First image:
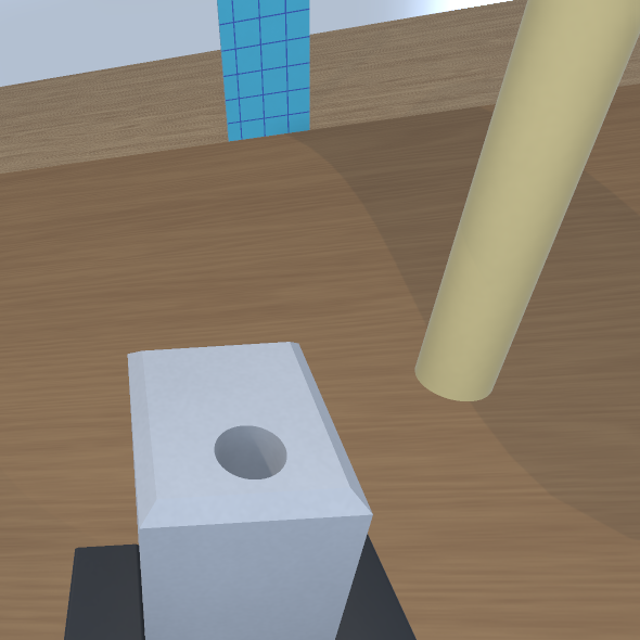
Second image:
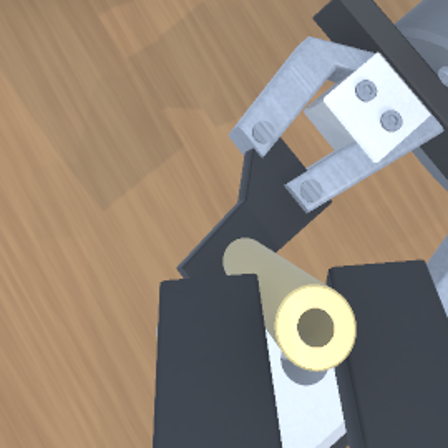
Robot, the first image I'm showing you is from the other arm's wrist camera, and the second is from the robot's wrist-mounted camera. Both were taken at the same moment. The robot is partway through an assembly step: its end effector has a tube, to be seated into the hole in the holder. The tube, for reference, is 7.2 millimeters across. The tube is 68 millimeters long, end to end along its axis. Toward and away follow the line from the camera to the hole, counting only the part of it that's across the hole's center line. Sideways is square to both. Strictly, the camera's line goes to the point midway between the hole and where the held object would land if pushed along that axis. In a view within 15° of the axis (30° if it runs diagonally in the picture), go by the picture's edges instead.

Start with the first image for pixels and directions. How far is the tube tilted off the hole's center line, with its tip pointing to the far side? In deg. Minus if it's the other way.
0
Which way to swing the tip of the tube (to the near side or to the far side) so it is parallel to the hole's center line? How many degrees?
0°
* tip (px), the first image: [453, 377]
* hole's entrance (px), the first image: [250, 451]
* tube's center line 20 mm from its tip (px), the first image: [518, 193]
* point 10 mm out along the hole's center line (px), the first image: [257, 386]
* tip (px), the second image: [245, 261]
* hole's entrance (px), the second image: [305, 358]
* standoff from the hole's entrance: 11.3 mm
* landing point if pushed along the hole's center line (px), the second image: [239, 255]
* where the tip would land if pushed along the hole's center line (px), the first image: [426, 452]
